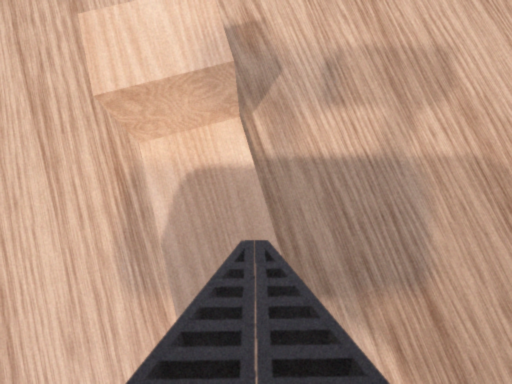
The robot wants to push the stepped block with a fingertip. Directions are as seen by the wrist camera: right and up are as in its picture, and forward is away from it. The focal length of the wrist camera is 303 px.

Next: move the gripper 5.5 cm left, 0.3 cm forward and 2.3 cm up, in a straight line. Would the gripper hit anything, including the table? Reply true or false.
false

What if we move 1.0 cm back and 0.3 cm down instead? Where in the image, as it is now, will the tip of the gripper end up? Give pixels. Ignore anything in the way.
(254, 262)

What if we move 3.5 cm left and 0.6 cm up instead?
(148, 227)
